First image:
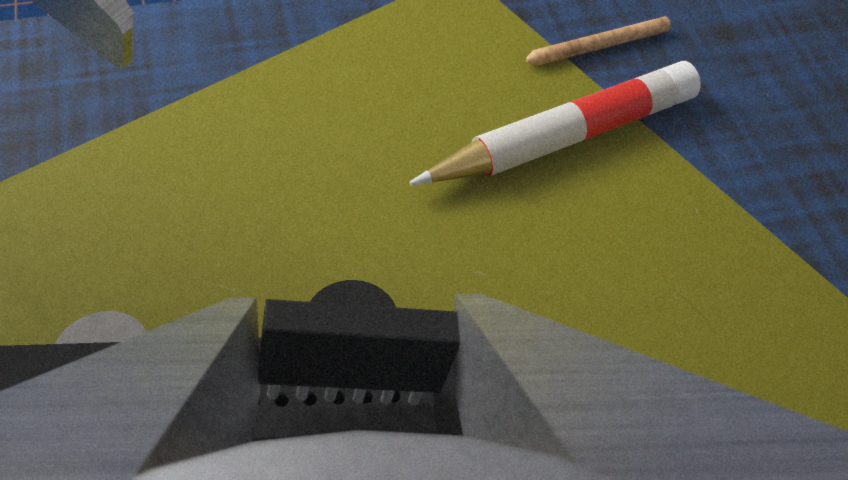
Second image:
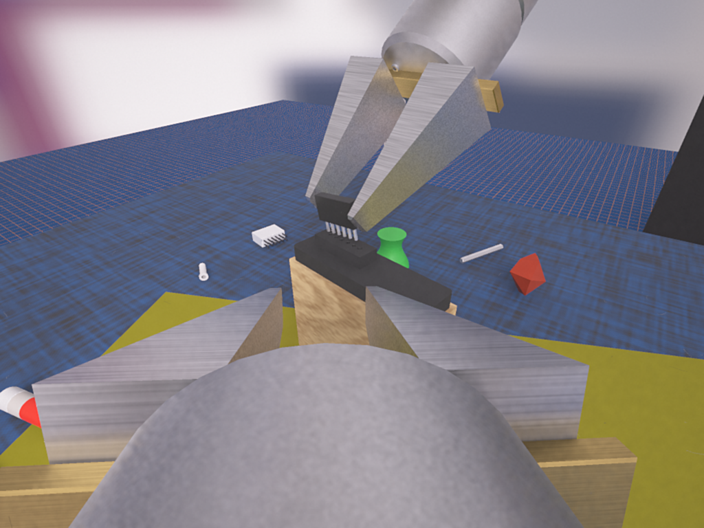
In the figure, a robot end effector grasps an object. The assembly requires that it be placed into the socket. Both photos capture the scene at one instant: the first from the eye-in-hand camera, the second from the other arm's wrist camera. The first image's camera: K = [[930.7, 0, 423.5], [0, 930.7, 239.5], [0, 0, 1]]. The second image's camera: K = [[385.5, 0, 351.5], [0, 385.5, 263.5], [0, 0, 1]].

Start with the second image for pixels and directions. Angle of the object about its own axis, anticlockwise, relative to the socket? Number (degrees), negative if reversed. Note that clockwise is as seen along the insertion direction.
-1
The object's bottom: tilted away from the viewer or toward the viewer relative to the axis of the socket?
toward
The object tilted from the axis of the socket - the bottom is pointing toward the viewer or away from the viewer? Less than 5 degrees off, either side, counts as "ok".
ok
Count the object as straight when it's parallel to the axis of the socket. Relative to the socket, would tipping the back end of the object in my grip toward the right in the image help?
Yes
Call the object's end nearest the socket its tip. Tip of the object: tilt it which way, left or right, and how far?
8° to the left
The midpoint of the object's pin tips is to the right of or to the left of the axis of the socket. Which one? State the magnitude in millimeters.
1.7 mm left
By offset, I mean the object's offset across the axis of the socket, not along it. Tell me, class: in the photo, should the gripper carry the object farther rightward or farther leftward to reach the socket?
It should carry it farther rightward.
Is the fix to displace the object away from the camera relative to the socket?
No
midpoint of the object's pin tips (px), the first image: x=344, y=397
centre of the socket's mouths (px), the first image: x=324, y=398
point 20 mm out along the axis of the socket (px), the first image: x=320, y=343
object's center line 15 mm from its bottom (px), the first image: x=355, y=352
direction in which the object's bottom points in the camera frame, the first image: [-0.20, 0.63, 0.75]
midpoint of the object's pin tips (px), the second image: x=342, y=235
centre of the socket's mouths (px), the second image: x=344, y=241
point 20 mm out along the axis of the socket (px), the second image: x=344, y=210
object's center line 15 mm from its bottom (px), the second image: x=337, y=212
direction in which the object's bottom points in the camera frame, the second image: [0.16, 0.86, 0.48]
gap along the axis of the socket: 2.1 mm
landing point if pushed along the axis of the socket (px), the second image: x=342, y=238
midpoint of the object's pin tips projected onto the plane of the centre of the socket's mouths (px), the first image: x=344, y=403
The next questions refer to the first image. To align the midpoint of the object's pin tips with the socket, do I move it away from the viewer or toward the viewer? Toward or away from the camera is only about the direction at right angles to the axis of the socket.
away
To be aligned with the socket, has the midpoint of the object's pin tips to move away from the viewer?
yes
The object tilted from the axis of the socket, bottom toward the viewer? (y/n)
yes
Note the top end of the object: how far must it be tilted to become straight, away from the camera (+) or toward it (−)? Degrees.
-3°
